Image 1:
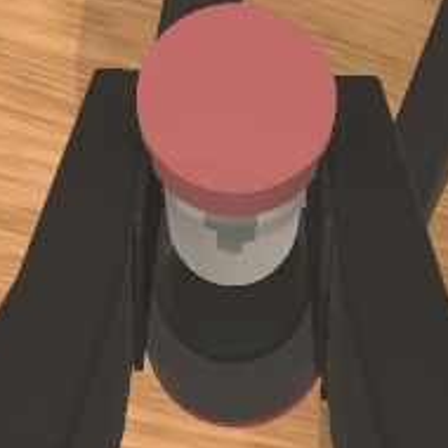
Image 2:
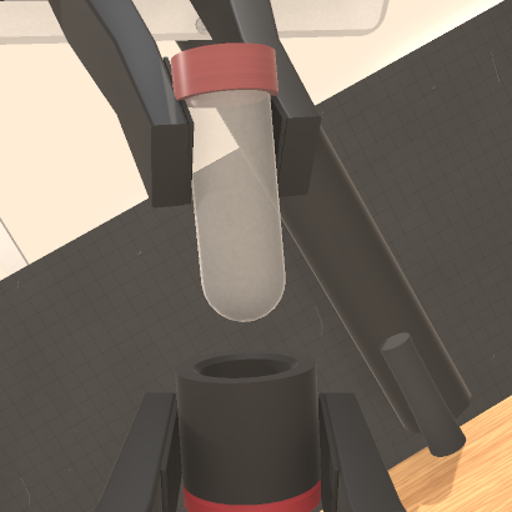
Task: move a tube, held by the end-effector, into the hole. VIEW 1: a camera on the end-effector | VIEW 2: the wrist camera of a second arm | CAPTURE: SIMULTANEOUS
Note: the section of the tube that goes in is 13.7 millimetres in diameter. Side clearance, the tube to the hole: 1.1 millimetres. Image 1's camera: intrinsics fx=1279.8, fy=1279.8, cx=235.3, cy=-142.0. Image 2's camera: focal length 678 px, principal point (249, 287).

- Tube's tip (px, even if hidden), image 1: (232, 235)
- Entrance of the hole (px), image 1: (233, 281)
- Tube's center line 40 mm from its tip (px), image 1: (236, 102)
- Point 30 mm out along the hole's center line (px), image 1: (225, 197)
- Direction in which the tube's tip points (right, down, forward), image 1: [-0.01, 0.52, 0.85]
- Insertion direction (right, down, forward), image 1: [0.02, 0.54, 0.84]
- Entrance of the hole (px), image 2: (245, 364)
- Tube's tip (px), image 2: (247, 320)
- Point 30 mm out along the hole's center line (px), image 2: (235, 185)
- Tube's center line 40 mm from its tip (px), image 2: (224, 69)
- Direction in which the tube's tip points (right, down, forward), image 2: [0.09, 0.99, 0.11]
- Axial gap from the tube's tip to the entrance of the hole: 8.0 mm
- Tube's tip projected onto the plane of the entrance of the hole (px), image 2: (249, 368)
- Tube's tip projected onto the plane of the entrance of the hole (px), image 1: (234, 255)
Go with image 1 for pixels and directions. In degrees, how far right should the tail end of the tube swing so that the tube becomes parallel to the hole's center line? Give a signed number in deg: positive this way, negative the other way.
-2
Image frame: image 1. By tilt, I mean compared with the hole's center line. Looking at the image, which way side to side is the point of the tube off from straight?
Left
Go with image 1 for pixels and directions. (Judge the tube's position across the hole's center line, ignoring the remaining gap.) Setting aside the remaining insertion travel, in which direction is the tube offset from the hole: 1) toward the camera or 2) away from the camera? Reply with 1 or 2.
2
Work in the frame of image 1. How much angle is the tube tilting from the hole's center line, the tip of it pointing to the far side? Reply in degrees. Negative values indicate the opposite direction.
1
